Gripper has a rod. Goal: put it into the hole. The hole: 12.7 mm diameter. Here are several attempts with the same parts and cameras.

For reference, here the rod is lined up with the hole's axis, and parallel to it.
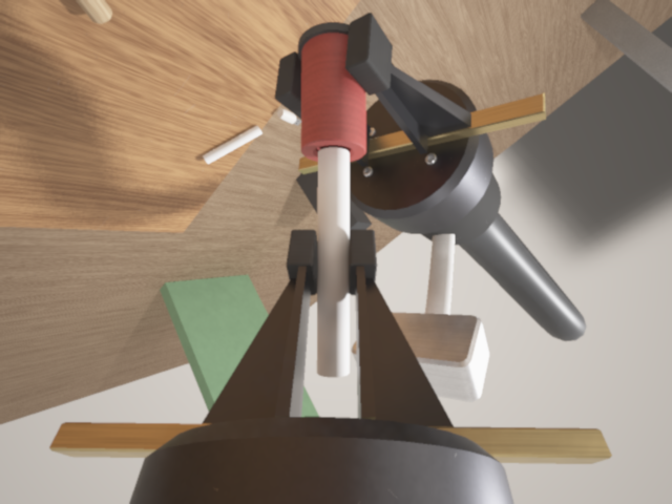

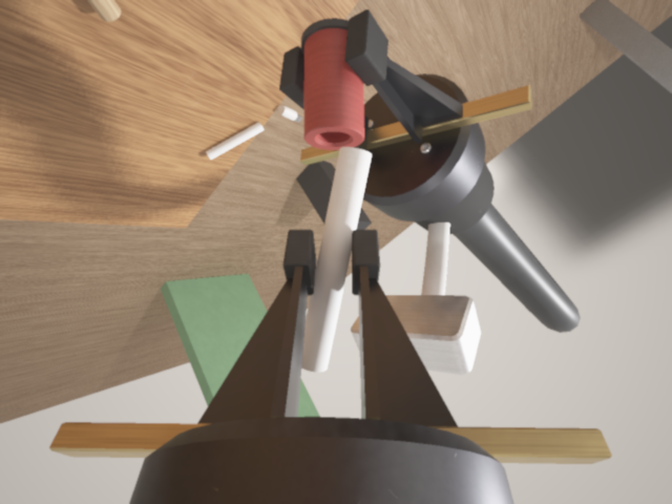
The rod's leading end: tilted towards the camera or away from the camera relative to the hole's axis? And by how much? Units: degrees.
Towards, 7 degrees
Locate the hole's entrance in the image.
x=333, y=139
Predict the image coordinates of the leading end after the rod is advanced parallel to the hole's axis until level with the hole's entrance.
x=355, y=124
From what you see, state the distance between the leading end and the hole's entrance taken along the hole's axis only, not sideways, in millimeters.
10 mm

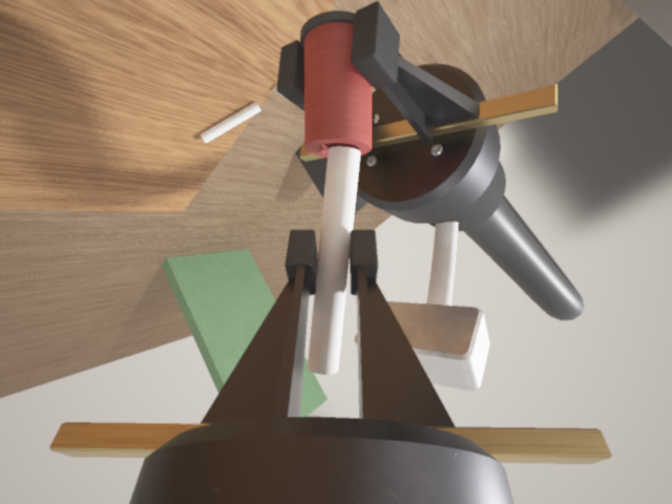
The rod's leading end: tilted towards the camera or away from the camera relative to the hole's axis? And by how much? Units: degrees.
Towards, 1 degree
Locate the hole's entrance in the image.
x=337, y=149
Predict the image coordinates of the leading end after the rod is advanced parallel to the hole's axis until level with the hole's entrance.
x=344, y=149
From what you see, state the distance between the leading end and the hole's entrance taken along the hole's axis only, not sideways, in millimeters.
1 mm

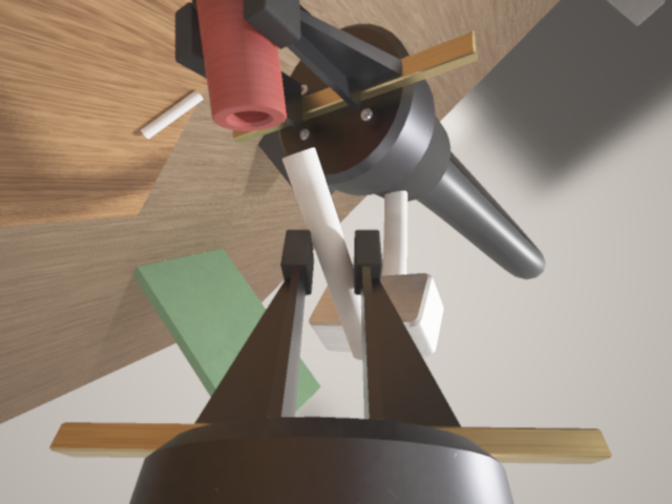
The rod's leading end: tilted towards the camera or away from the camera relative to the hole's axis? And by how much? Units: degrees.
Towards, 11 degrees
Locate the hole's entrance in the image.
x=250, y=119
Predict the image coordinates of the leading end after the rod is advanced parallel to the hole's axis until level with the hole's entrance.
x=293, y=114
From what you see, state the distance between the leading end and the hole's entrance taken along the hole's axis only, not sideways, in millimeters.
13 mm

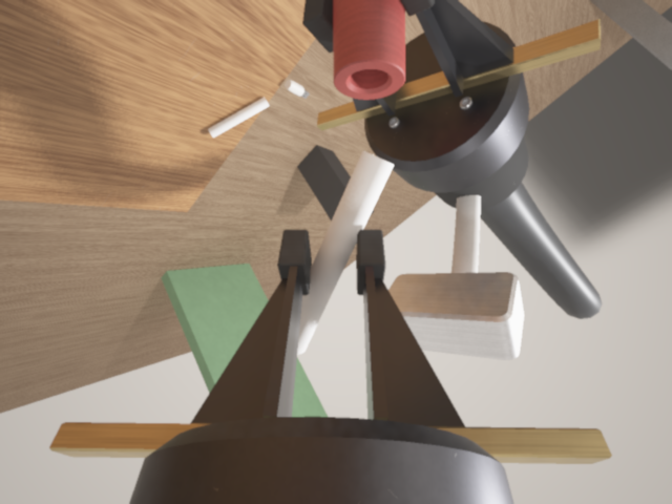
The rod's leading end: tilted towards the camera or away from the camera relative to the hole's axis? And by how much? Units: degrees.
Towards, 18 degrees
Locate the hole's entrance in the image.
x=369, y=82
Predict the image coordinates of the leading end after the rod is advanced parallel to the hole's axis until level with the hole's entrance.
x=378, y=82
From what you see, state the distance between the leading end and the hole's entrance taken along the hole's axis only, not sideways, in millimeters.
25 mm

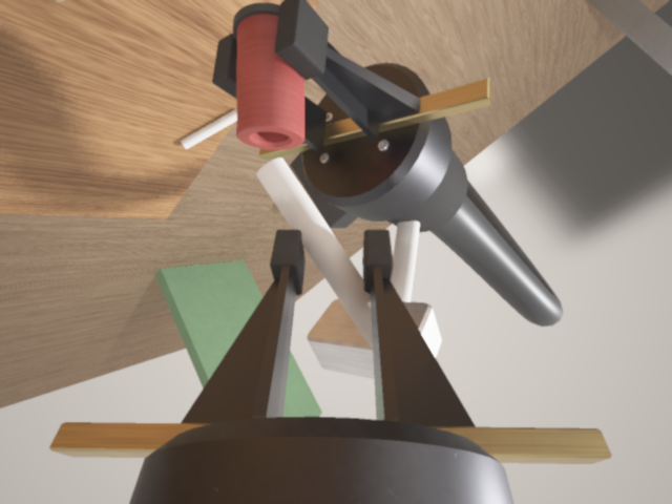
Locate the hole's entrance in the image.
x=271, y=139
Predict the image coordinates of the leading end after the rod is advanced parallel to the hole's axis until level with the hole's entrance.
x=270, y=140
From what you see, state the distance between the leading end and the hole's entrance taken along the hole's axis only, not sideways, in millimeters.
10 mm

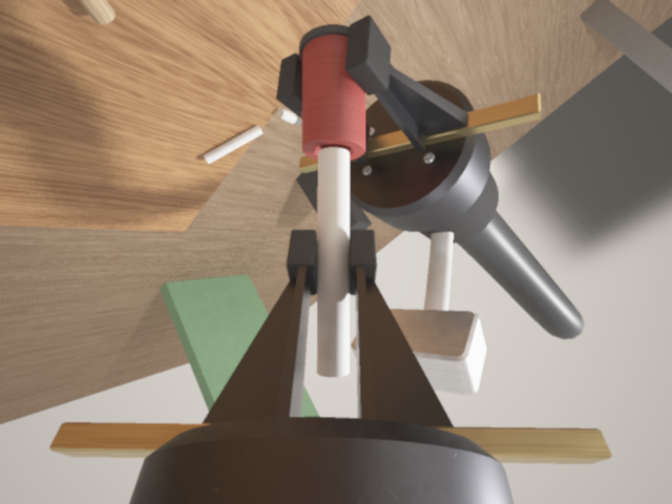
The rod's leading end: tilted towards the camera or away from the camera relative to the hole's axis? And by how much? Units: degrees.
0 degrees
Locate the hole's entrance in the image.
x=333, y=151
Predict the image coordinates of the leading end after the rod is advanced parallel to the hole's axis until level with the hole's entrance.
x=333, y=148
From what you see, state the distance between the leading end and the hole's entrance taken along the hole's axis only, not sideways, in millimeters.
2 mm

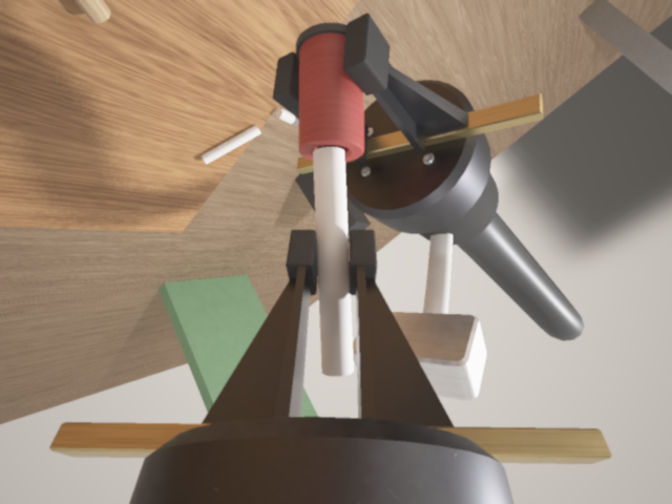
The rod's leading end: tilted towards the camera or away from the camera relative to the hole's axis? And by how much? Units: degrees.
Towards, 2 degrees
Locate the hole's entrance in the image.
x=331, y=152
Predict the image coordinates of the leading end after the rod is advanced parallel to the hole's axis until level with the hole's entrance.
x=328, y=151
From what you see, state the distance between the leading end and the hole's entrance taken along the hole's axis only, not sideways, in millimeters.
0 mm
